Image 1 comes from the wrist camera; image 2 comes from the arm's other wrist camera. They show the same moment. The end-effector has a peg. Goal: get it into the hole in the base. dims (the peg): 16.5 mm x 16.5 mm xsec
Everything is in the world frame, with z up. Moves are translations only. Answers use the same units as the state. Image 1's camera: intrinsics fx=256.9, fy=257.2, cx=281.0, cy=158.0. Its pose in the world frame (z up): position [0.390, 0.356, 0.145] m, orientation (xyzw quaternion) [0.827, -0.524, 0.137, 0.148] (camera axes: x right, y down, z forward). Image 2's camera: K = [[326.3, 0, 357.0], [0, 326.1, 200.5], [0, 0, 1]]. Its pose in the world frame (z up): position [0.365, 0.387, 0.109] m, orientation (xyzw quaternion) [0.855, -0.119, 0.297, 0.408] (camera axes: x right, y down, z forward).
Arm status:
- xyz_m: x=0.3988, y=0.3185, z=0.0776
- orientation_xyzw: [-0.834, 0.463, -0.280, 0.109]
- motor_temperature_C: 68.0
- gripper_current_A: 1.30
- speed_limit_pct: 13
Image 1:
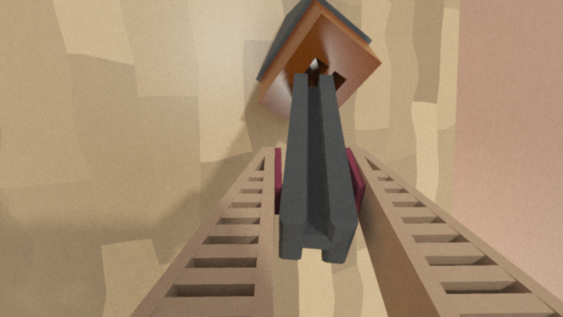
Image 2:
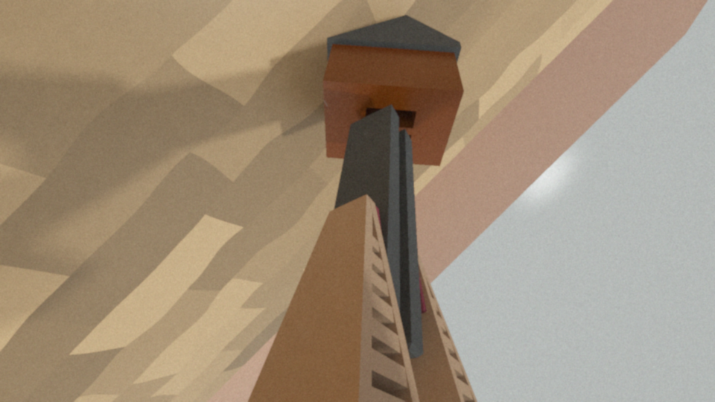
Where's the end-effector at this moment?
x=0.3988, y=0.3185, z=0.0776
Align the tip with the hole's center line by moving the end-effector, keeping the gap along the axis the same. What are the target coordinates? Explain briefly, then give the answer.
Now at x=0.3988, y=0.3185, z=0.0776
Move by x=0.0021, y=-0.0026, z=0.0018
x: 0.3988 + 0.0021 = 0.4009
y: 0.3185 - 0.0026 = 0.3159
z: 0.0776 + 0.0018 = 0.0794
Answer: x=0.4009, y=0.3159, z=0.0794
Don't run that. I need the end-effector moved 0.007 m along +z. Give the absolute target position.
x=0.3988, y=0.3185, z=0.0846
